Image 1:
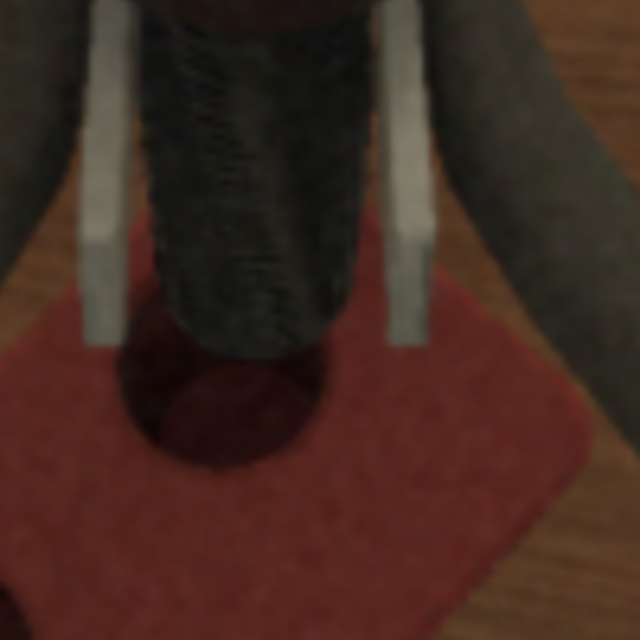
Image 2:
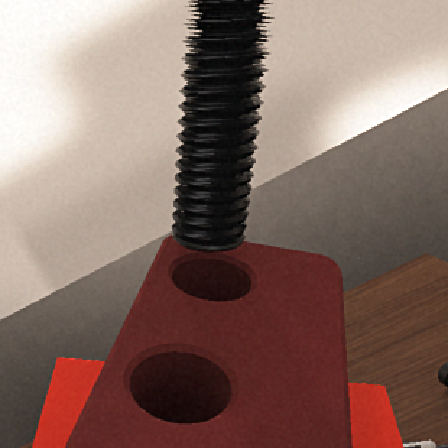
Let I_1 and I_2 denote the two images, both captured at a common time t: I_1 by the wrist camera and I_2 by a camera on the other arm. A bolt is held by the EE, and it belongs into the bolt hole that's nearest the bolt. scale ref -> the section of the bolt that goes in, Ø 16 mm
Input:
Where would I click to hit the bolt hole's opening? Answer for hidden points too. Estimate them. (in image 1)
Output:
[219, 364]
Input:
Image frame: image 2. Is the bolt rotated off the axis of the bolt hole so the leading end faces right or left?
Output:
right
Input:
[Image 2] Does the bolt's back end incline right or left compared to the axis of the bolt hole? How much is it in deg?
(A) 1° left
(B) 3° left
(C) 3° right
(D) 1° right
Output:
B
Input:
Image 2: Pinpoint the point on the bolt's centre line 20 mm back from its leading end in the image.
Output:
[217, 141]
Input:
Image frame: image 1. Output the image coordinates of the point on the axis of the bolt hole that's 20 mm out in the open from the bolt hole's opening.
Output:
[208, 324]
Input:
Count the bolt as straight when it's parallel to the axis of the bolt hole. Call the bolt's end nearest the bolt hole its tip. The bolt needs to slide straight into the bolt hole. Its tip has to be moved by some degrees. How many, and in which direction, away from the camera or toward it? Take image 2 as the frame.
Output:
6 degrees, away from the camera.
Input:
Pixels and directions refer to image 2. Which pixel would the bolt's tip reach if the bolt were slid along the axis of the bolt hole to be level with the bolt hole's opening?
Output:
[205, 255]
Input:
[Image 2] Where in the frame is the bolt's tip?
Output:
[207, 238]
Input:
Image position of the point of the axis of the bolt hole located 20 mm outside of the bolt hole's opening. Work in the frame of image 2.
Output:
[227, 183]
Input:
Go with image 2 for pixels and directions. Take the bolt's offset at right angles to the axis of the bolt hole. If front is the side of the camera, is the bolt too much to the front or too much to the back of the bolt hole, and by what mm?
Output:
Too much to the back, 7.4 mm.
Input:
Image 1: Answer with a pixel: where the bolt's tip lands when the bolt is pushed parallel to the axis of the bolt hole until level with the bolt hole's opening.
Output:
[257, 278]
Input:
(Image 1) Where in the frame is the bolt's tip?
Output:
[255, 268]
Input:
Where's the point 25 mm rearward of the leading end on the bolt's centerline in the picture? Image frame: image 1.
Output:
[255, 164]
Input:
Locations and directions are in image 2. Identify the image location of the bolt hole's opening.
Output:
[212, 274]
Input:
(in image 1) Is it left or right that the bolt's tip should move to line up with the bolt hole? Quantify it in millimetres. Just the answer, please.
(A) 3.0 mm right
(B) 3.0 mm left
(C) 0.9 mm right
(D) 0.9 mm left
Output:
B
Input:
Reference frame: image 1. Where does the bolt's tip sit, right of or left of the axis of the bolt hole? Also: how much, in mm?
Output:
3.0 mm right
